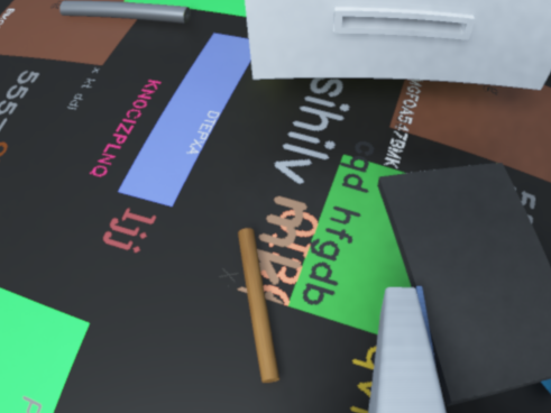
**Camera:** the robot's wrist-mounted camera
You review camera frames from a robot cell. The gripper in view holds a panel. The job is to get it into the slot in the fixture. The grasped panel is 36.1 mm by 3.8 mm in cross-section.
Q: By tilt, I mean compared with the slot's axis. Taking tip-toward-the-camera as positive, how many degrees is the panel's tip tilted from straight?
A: -2 degrees
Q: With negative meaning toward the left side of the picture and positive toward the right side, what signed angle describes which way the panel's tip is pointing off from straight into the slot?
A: -11°
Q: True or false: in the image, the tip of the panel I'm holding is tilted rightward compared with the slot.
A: False
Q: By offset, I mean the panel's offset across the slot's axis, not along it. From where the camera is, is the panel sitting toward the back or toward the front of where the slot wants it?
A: back
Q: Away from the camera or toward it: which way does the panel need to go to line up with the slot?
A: toward
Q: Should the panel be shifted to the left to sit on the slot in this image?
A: Yes
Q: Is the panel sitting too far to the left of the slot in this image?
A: No
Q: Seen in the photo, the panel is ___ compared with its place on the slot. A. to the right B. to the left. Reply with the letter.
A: A
